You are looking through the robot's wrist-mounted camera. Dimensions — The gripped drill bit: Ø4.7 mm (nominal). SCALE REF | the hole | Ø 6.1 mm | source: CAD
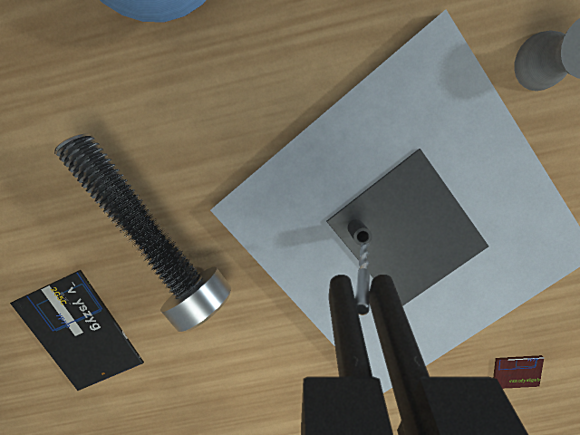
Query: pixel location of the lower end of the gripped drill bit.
(365, 244)
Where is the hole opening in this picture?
(362, 236)
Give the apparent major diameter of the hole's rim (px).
12
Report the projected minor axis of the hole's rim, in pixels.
11
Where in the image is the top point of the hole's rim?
(363, 231)
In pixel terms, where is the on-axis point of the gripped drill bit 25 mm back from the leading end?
(364, 264)
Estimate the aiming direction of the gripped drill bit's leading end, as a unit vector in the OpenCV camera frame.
[0.25, -0.25, 0.93]
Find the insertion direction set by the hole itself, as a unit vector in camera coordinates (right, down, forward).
[0.00, -0.25, 0.97]
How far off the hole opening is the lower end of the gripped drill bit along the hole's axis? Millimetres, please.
7.9 mm
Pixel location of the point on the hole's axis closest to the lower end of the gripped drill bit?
(366, 241)
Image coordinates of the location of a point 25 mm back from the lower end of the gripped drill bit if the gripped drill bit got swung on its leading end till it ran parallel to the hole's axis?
(379, 264)
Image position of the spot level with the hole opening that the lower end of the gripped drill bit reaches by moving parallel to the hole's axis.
(361, 240)
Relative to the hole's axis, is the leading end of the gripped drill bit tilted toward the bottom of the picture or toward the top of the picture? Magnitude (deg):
1 deg up
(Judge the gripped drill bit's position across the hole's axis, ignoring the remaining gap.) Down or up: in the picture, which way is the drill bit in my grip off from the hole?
down
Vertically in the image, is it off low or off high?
Low
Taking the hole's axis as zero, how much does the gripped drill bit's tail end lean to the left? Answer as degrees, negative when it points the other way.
14
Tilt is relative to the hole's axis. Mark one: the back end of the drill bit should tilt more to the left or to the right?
right
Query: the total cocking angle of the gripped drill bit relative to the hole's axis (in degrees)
14
